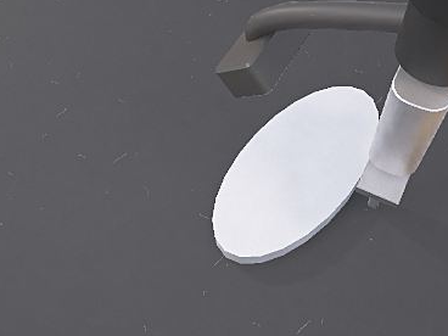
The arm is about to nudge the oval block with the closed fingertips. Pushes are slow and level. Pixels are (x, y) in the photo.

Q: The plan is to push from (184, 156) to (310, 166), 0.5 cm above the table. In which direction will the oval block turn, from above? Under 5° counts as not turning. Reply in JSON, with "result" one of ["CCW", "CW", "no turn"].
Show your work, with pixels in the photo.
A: In the photo, it goes mostly right.
The center of mass is at (300, 167).
The push's line passes through the center of mass.
Pushing right, through the center of mass, slides it with almost no turn.
Answer: {"result": "no turn"}
